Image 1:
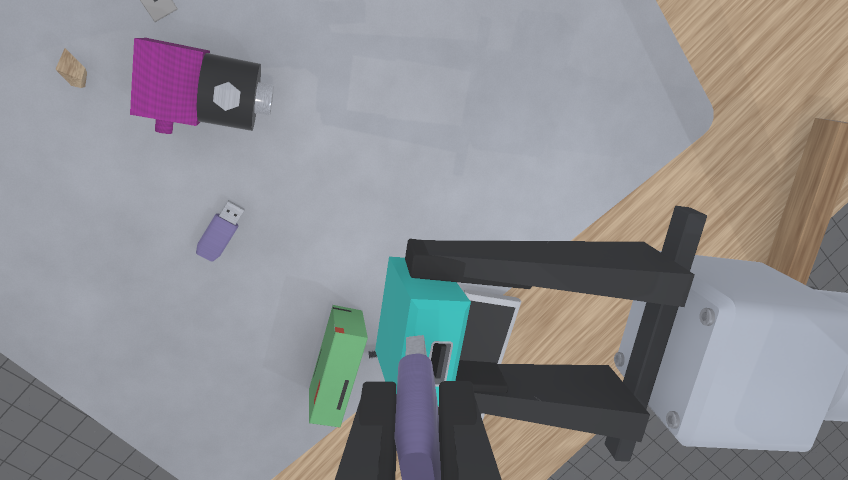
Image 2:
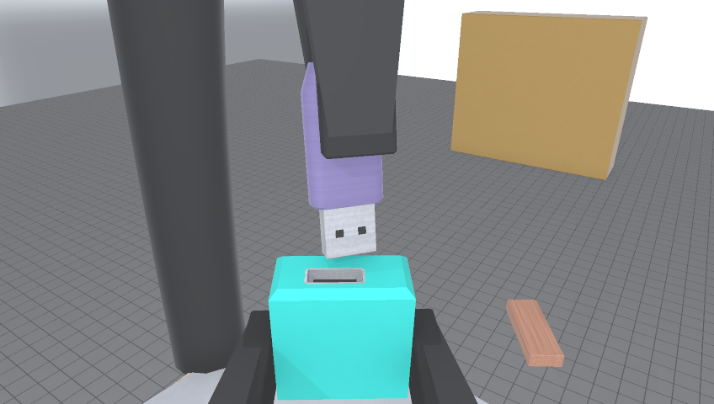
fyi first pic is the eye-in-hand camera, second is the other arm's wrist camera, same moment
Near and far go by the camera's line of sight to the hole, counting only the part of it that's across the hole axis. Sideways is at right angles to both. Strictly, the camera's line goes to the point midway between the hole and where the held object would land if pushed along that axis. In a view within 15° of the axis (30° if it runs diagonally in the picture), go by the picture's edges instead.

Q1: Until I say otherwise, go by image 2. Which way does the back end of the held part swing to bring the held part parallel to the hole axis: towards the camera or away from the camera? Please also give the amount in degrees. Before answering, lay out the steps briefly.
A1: If it were straight, the held part would be seen about 56° from end-on
It's seen about 69° from end-on
Its back end leans 69 - 56 = 13° away from the camera, so its tip points towards the camera
Answer: Towards, 13°
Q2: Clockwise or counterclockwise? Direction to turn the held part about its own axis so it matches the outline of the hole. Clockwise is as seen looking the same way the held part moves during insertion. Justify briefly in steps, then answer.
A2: Across its tip, its midline runs from [324, 256] to [373, 248]
Matched to the hole, that would run from [323, 253] to [375, 251]
So it's rolled about 17° counterclockwise
Answer: Clockwise
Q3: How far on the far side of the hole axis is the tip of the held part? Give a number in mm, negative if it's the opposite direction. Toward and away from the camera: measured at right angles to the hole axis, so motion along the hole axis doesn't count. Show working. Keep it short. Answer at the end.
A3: Image 2: tip at [349, 252], hole at [335, 275]
Image 1: tip at [418, 356], hole at [438, 364]
Let g be the gap along the axis, d the offset away from image 2's camera, and s the offset to the right in image 2
s ≈ 3.3 mm
In image 2 it looks 5.3 mm out along the axis: 0.81 g + 0.59 d - 0.01 s = 5.3
In image 1 it looks -4.1 mm out along the axis: 0.57 g - 0.44 d - 0.69 s = -4.1
Solving: g = 1.8 mm, d = 6.5 mm
Answer: 6.5
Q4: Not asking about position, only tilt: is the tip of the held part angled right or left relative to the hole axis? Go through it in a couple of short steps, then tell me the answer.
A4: Tip at [349, 252]
20 mm back along its center line: [344, 168]
If it were straight, that would be at [349, 174]
The difference has a component of 4.7 px left
At about 4.59 px/mm, that's 4.7 / 4.59 = 1.0 mm
Its back end leans asin(1.0 / 20) = 3° that way, so its tip points right
Answer: Right
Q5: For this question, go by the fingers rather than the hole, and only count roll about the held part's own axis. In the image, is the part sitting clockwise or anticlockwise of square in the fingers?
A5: anticlockwise
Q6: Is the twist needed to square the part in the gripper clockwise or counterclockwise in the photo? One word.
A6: clockwise
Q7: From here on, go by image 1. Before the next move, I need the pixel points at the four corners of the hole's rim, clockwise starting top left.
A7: [433, 343], [451, 343], [443, 384], [426, 384]
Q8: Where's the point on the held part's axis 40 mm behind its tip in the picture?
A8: [418, 469]
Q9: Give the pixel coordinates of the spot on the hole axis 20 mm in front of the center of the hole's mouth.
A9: [461, 409]
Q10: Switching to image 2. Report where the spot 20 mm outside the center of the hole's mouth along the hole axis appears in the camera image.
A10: [333, 195]
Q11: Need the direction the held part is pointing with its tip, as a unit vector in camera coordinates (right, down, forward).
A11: [0.05, 0.96, 0.26]
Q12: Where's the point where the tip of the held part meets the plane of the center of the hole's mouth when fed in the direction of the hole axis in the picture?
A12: [349, 259]
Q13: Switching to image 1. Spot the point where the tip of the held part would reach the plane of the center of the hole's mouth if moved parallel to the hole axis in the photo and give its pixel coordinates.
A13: [416, 352]
